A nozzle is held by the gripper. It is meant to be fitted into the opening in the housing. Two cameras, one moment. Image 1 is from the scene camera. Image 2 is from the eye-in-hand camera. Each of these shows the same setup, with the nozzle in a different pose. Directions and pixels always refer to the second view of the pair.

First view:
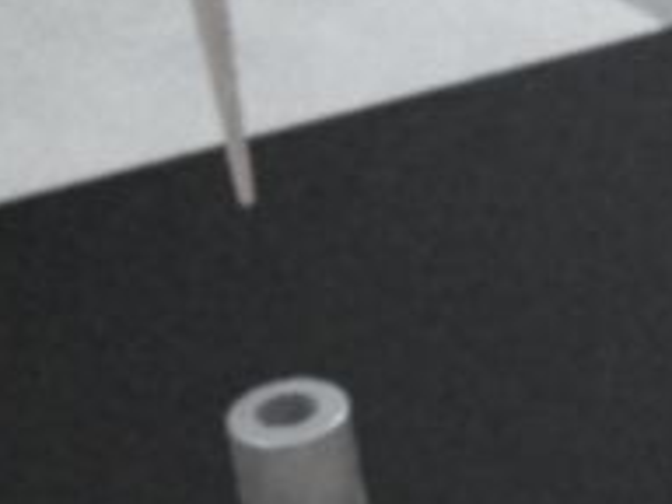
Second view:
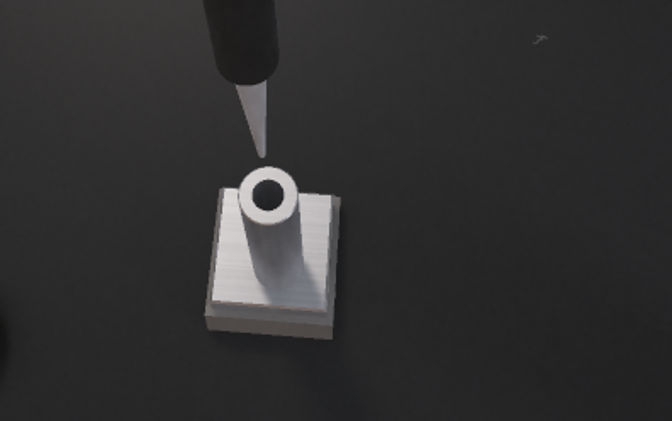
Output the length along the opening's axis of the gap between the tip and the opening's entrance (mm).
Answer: 30.3

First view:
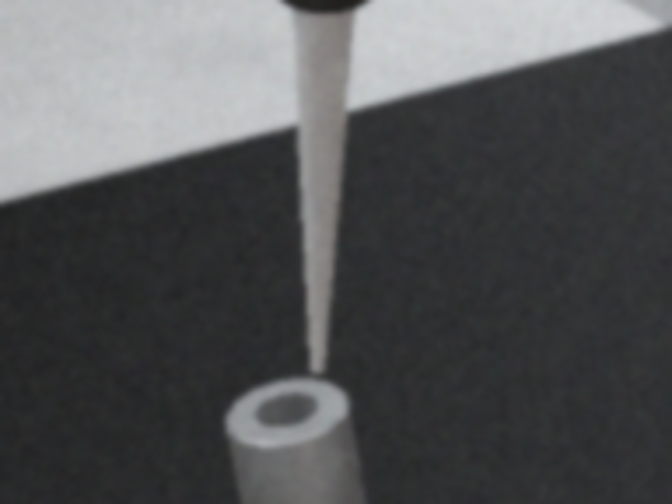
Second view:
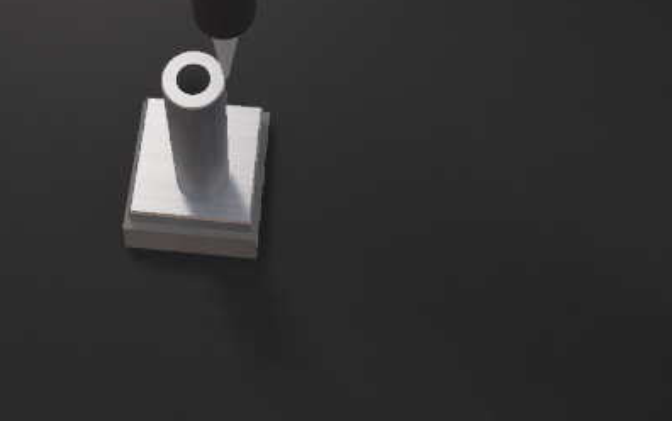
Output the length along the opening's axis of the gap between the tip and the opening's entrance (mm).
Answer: 1.5
